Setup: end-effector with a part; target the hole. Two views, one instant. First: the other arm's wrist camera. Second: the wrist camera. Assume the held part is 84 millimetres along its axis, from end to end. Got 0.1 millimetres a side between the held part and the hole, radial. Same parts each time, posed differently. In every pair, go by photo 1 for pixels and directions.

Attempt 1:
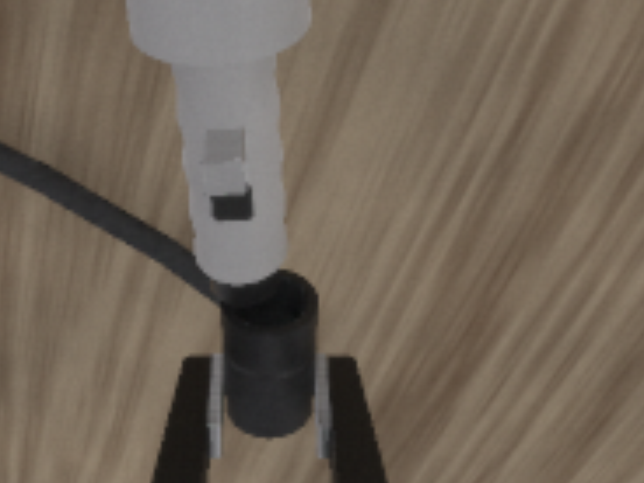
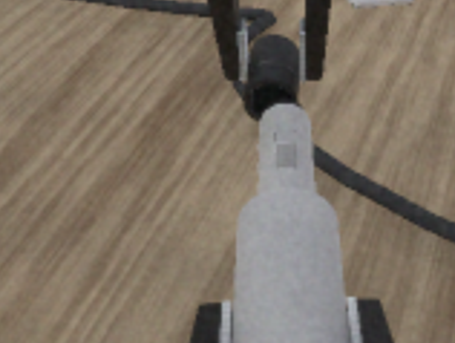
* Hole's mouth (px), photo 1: (269, 300)

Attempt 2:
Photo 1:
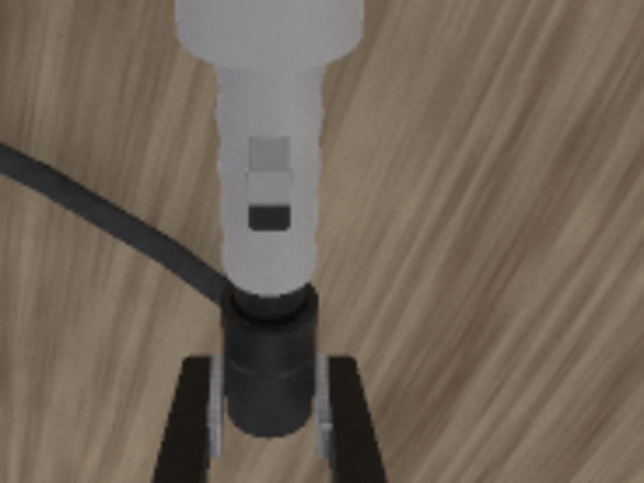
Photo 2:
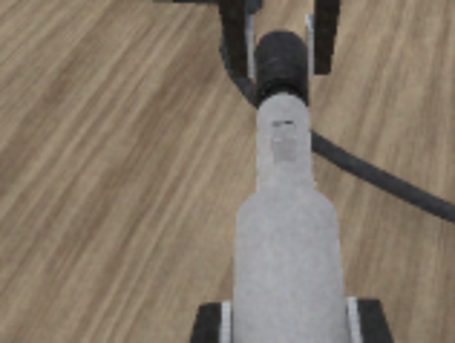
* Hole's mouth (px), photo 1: (269, 300)

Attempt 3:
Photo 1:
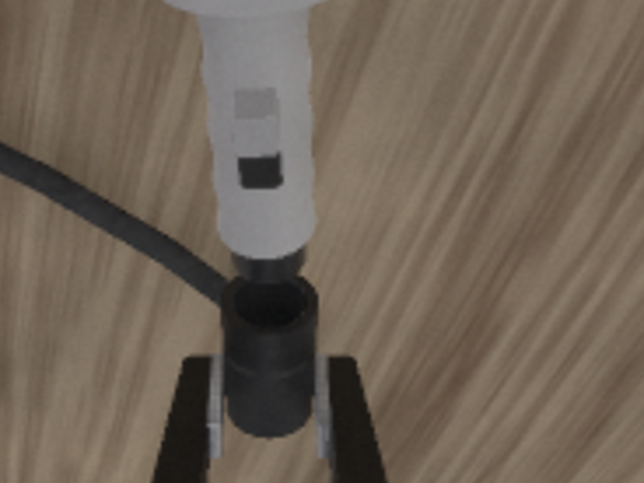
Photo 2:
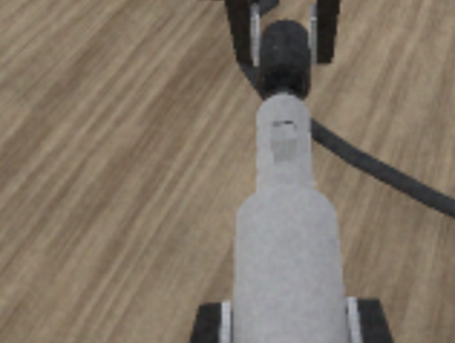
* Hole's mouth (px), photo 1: (269, 300)

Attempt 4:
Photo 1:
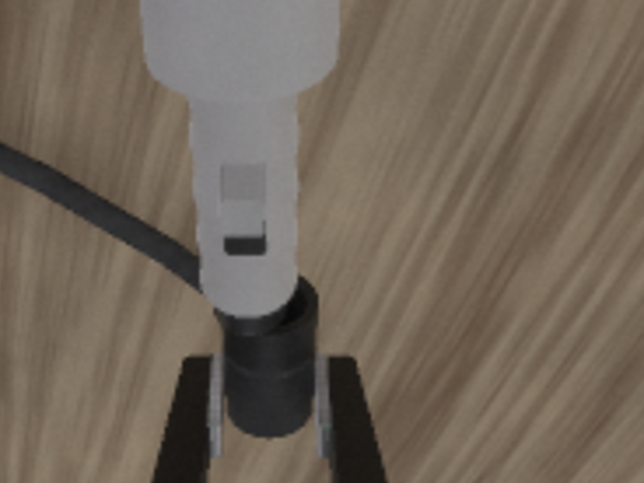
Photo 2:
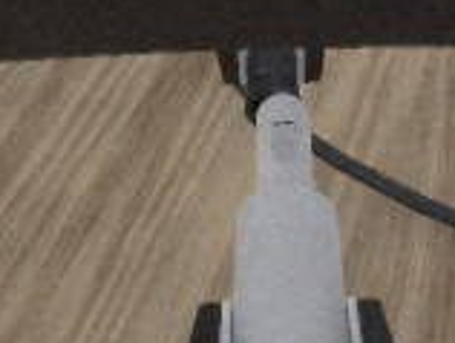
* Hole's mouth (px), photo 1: (269, 300)

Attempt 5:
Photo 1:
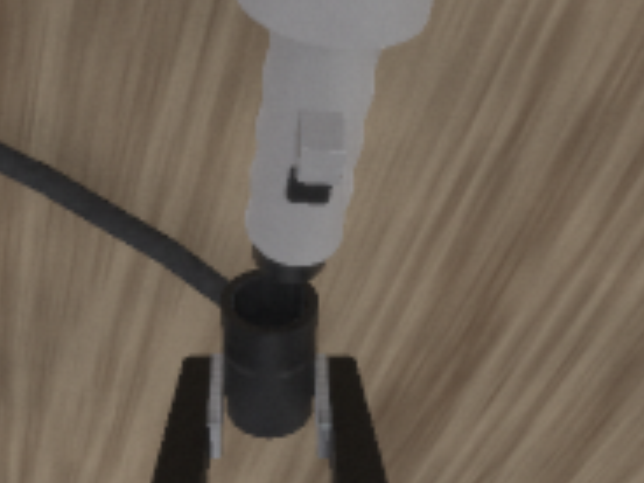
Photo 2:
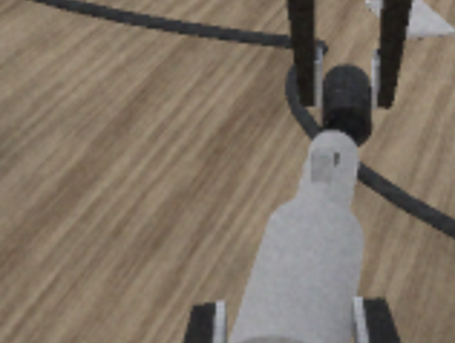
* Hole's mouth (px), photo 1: (269, 300)

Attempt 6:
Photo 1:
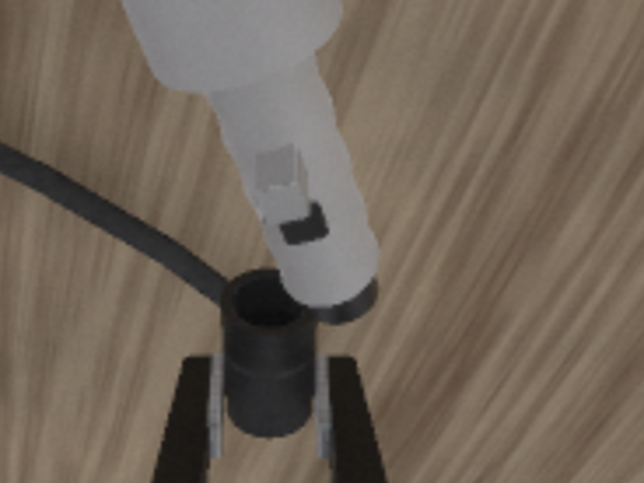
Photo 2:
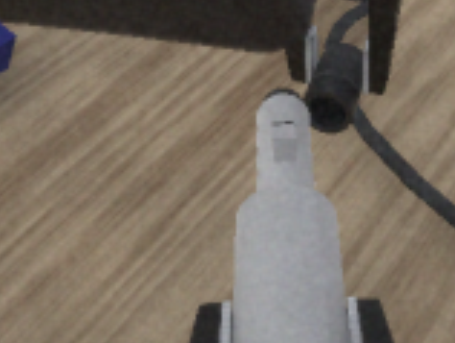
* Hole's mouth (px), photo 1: (269, 300)
